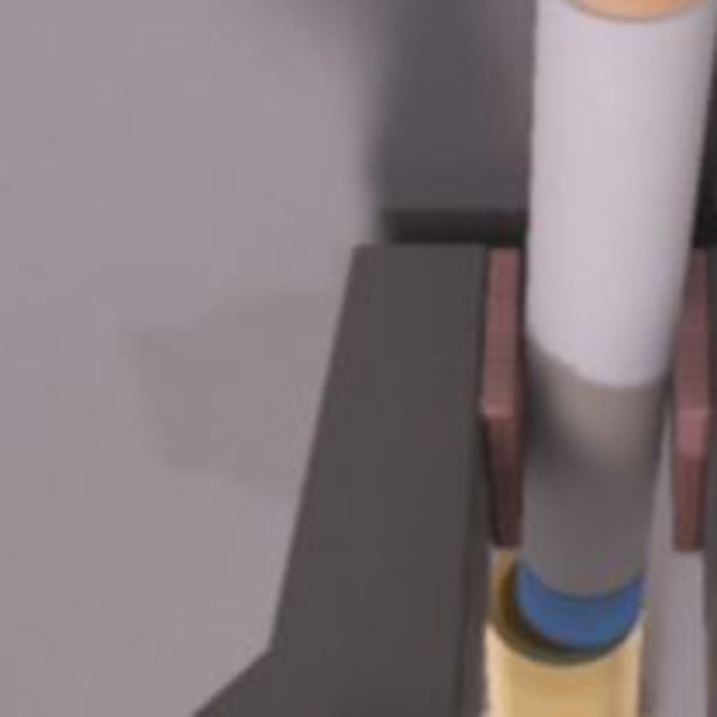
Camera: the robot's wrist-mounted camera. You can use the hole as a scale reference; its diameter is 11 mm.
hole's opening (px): (563, 597)
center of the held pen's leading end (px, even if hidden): (580, 598)
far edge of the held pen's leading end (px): (580, 556)
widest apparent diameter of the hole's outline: 130 px
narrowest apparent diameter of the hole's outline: 110 px
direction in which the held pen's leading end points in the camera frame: [-0.02, 0.63, 0.78]
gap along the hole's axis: 0.3 mm
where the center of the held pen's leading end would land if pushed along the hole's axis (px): (579, 600)
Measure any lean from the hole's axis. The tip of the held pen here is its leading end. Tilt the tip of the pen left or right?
Right
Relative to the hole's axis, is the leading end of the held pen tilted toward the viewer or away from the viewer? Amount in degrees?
0°
